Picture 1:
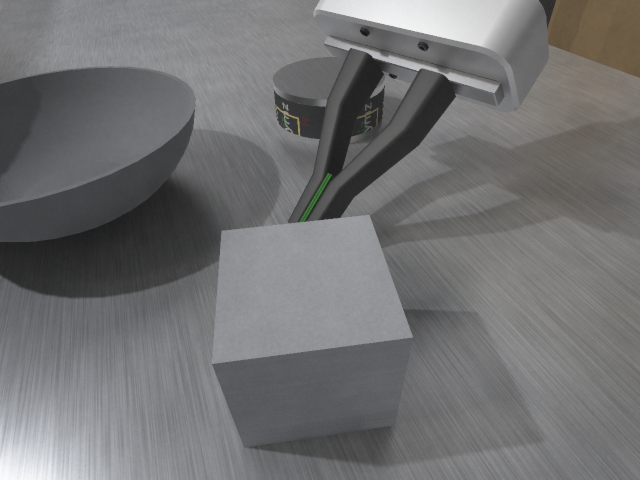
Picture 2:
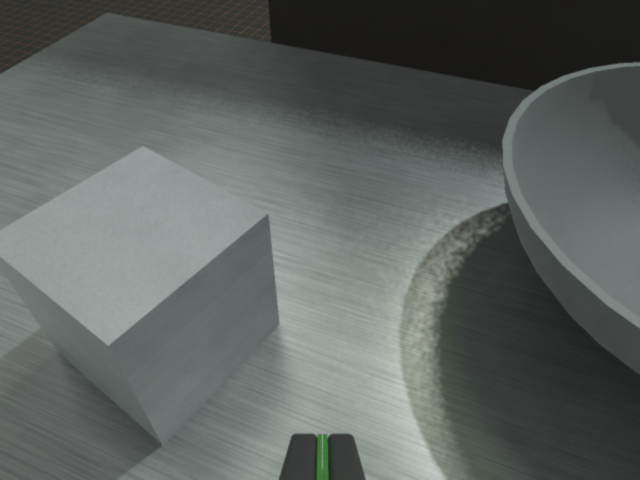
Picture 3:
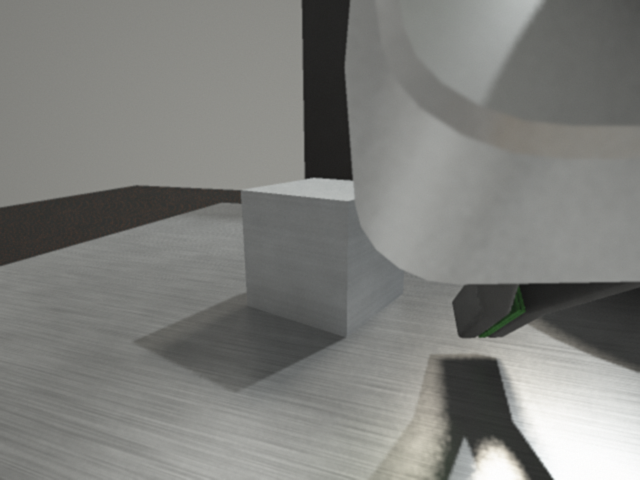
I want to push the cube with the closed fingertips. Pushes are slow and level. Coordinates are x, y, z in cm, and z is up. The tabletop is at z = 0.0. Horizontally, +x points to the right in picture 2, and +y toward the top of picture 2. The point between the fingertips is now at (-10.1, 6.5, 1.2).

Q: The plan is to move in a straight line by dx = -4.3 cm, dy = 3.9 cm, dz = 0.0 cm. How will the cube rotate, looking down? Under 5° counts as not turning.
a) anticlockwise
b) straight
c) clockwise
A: b

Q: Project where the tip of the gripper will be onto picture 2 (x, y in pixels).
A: (189, 339)
